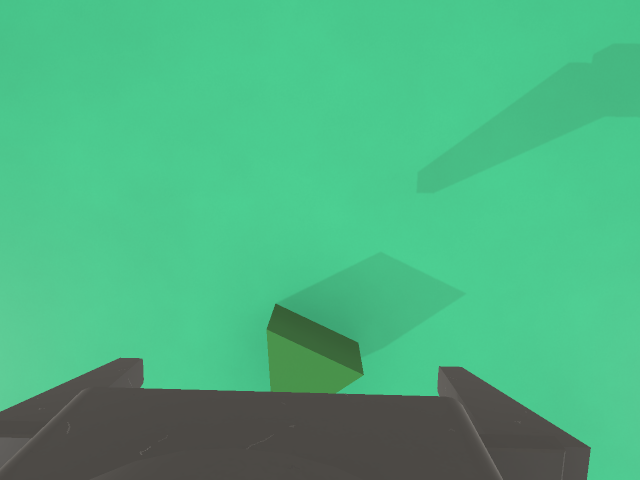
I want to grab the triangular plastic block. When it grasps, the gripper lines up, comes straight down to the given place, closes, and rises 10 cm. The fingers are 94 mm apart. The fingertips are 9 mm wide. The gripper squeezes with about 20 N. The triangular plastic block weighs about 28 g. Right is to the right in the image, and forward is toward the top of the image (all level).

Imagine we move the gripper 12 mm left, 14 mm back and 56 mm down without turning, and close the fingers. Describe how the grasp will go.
It's held firmly, and lifts cleanly.
